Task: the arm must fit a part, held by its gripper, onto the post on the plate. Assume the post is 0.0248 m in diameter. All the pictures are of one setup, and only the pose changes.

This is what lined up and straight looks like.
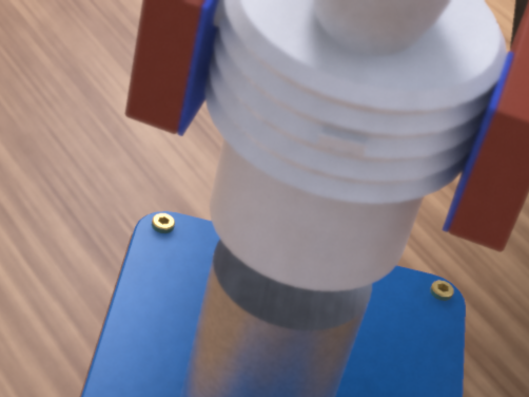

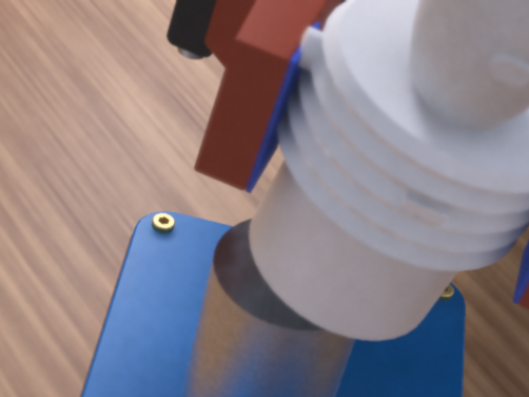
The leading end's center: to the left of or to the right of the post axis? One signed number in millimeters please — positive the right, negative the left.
6.4
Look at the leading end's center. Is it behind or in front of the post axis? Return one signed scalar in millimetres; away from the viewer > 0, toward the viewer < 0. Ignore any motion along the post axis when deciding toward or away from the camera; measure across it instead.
-1.5
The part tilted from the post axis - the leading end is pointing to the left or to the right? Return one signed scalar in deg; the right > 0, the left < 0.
-11
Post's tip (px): [293, 270]
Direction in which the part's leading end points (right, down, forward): [-0.37, 0.65, 0.66]

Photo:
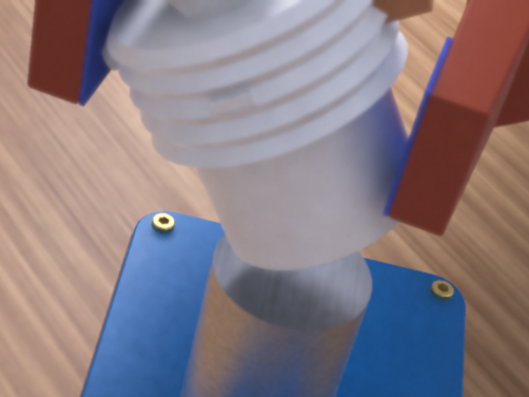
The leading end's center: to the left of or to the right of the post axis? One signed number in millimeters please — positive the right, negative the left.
1.8
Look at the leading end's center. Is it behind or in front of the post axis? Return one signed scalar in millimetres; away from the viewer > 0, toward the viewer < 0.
-0.3
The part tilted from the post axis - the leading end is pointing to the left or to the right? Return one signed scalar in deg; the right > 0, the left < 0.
33
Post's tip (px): [293, 270]
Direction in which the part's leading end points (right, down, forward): [0.35, 0.78, 0.52]

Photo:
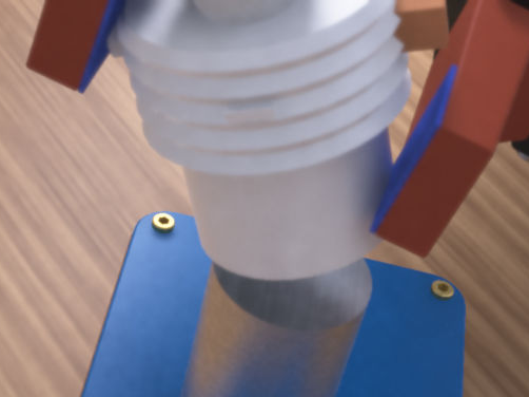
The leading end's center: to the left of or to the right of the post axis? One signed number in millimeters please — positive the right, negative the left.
-1.4
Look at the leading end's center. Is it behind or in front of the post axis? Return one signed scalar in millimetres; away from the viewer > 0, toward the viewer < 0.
-1.2
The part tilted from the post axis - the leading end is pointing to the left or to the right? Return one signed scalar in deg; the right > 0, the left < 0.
22
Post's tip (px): [293, 270]
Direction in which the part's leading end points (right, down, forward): [0.17, 0.79, 0.58]

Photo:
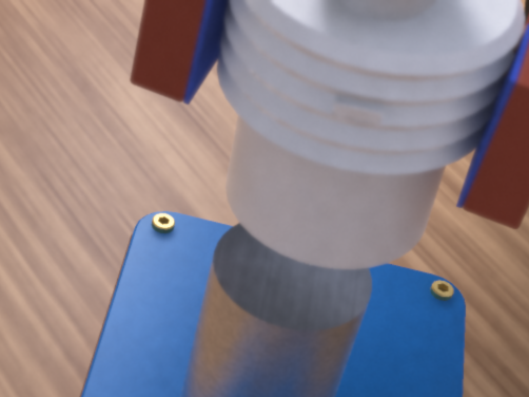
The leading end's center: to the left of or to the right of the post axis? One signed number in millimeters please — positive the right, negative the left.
1.8
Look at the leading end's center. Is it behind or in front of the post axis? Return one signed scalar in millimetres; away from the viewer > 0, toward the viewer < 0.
-0.8
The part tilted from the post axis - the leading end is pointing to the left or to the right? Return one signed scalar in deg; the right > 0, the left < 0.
2
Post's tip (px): [293, 270]
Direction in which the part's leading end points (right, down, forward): [-0.15, 0.73, 0.67]
